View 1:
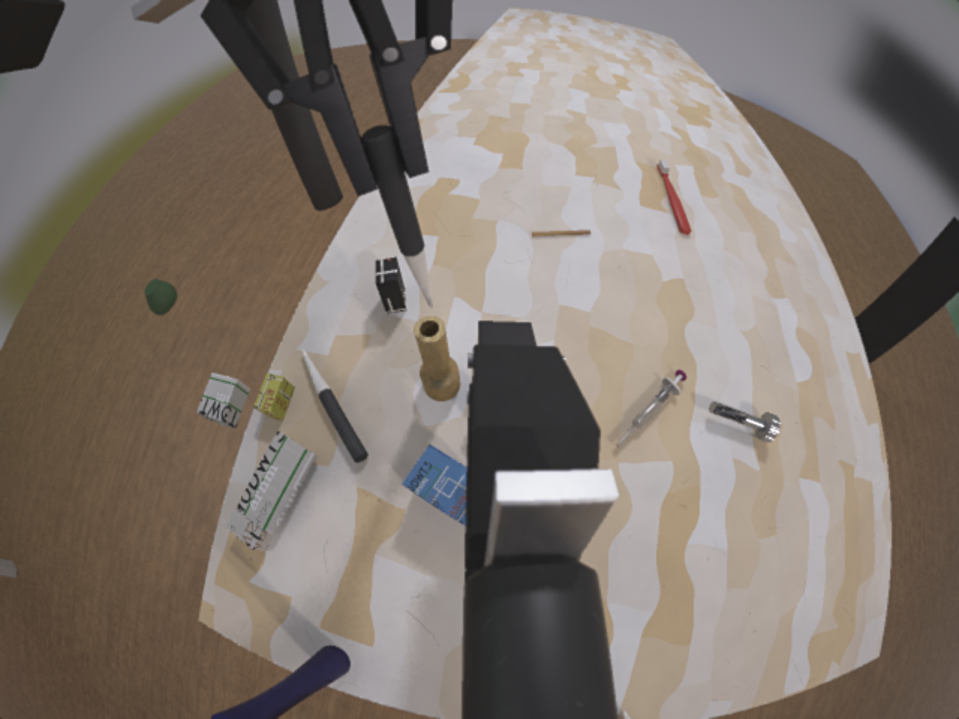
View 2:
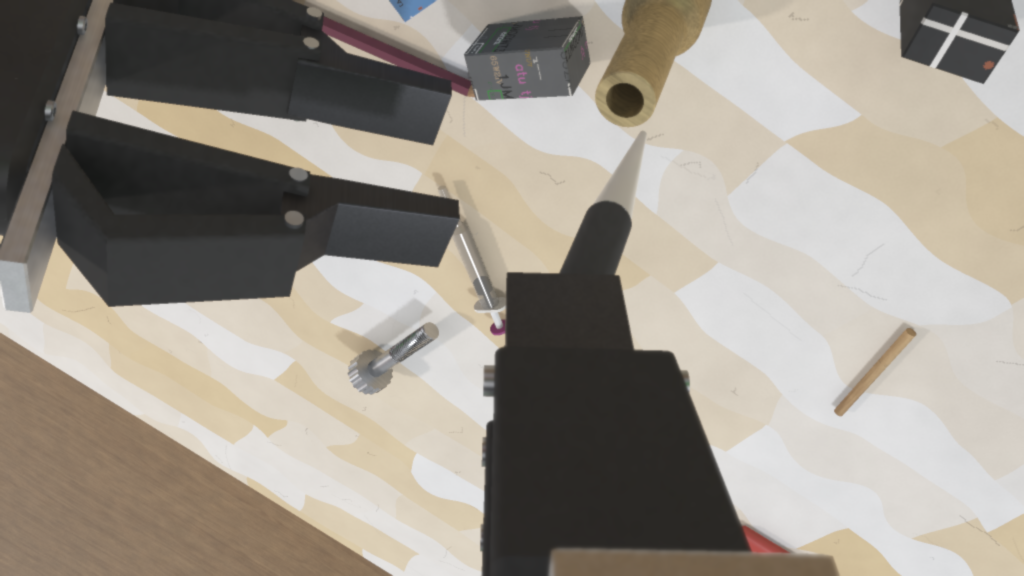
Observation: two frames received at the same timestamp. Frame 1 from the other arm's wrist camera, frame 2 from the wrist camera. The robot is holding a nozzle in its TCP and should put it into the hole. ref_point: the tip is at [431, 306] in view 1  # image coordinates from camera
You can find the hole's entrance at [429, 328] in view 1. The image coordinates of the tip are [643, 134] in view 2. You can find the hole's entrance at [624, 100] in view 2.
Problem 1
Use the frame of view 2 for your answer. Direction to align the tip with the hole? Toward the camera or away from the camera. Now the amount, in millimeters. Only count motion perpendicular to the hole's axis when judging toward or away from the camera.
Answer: Toward, 2.4 mm
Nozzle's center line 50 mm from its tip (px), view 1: [410, 243]
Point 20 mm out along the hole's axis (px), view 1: [424, 307]
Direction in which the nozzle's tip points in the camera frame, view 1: [0.08, 0.45, 0.89]
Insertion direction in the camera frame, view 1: [0.00, 0.46, 0.89]
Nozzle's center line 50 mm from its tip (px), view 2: [605, 227]
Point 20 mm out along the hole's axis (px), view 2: [608, 135]
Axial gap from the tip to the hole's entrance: 8.9 mm
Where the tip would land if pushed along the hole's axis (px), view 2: [649, 118]
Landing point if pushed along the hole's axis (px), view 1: [433, 315]
